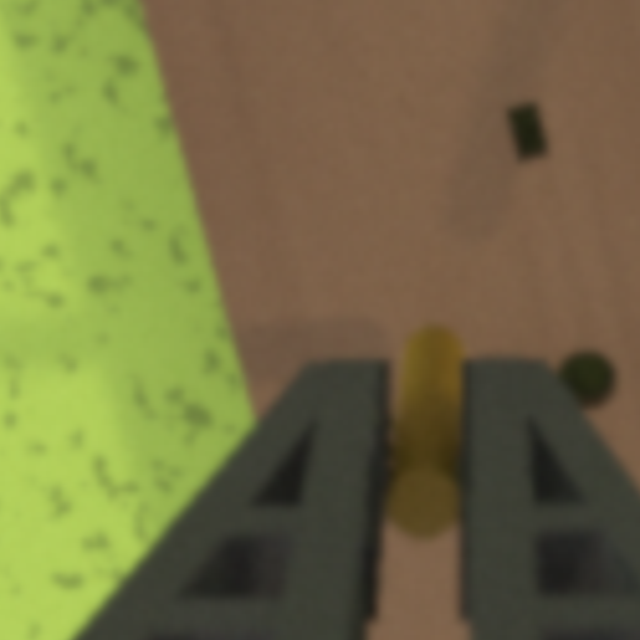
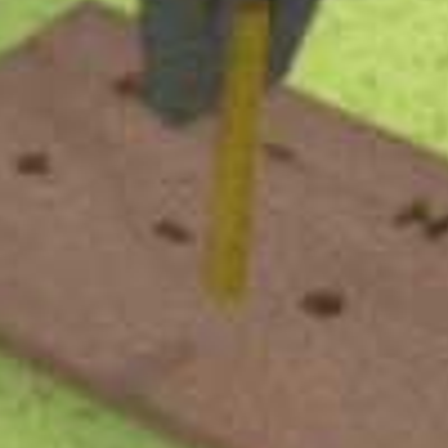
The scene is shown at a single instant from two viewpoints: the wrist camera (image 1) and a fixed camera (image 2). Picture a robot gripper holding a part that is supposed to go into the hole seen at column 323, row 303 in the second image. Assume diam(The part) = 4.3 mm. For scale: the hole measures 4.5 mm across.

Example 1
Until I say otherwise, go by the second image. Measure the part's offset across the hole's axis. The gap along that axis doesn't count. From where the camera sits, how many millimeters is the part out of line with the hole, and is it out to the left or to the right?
9.8 mm, to the left
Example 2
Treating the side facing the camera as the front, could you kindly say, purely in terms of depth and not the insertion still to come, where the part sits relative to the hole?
In front of it
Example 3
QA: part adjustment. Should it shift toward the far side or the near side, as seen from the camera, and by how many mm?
Far side, 5.2 mm
